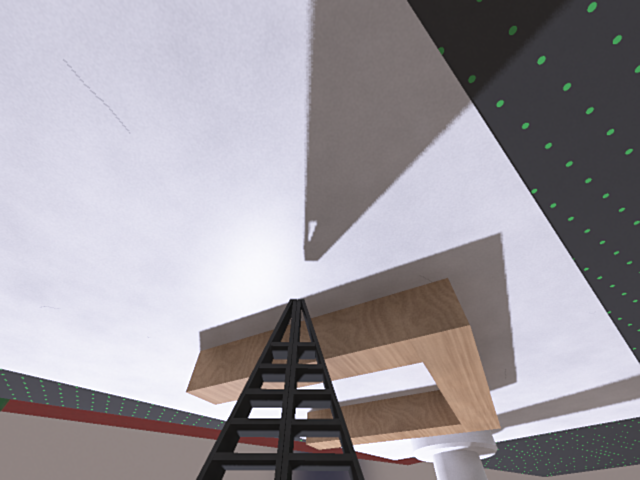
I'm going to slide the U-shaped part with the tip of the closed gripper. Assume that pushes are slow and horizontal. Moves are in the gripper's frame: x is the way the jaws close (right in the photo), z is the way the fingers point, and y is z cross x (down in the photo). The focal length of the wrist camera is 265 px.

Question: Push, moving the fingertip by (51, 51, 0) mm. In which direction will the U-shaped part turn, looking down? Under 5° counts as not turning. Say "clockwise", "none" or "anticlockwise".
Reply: clockwise

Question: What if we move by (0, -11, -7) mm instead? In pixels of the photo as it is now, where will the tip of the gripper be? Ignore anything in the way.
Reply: (295, 301)

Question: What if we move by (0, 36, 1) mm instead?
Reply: (301, 342)

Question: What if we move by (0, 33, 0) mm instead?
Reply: (301, 340)

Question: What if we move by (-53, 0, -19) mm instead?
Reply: (158, 345)

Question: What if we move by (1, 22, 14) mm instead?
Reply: (303, 306)
